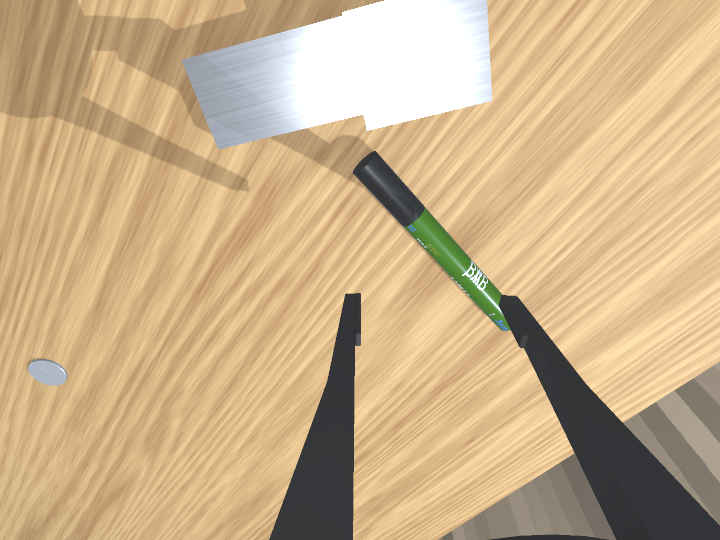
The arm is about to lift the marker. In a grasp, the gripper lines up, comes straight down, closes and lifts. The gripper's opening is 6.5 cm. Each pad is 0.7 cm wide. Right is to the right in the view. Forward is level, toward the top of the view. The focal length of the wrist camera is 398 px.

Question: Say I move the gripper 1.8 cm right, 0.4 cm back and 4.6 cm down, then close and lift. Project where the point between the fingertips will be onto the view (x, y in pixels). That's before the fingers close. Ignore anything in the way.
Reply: (448, 257)

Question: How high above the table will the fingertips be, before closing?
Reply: 1.3 cm

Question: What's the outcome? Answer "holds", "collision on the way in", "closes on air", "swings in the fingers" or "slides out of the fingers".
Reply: slides out of the fingers

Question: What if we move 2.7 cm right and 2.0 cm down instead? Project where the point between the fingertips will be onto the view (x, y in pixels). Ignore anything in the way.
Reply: (477, 276)

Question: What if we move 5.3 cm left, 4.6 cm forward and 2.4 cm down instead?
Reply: (315, 187)
